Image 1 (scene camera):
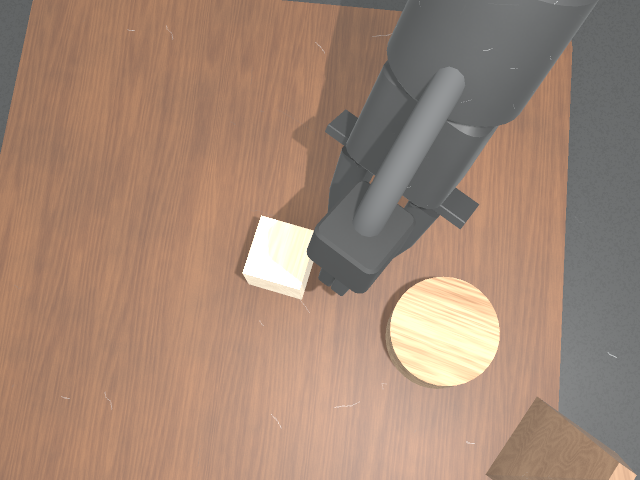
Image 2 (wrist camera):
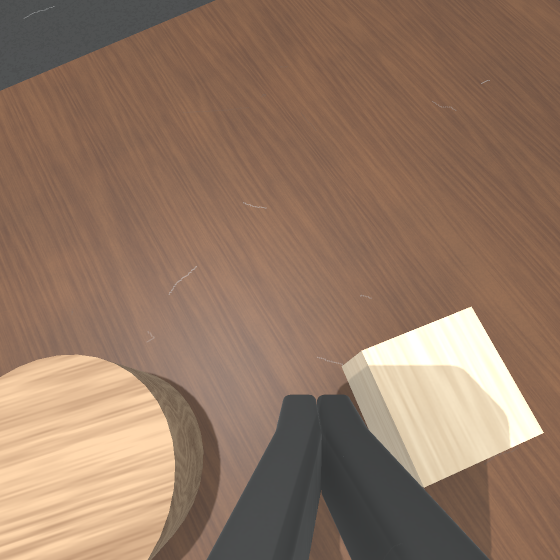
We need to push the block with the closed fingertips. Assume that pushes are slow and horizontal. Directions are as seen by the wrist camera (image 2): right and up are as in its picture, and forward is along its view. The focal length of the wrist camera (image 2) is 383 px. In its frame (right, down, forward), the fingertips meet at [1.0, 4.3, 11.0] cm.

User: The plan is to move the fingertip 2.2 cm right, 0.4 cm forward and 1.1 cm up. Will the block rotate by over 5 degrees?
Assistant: Yes.

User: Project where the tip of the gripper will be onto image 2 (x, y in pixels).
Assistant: [389, 386]

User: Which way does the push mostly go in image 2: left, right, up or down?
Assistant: right
